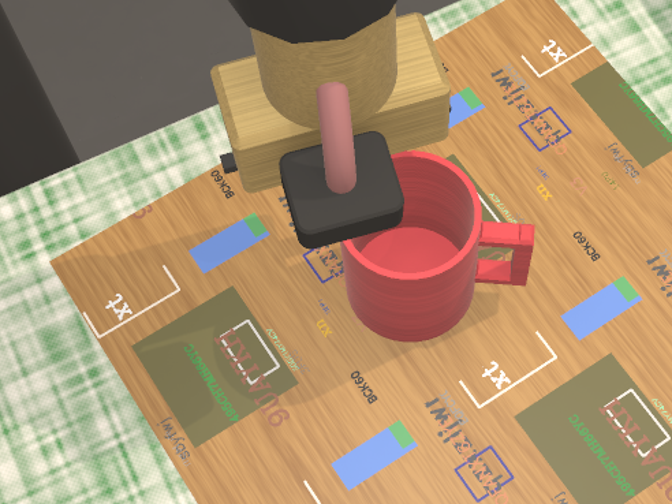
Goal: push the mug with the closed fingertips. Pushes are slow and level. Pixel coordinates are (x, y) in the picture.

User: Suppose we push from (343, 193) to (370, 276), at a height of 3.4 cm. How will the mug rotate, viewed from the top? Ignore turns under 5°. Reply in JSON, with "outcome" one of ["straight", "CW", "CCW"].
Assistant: {"outcome": "CCW"}
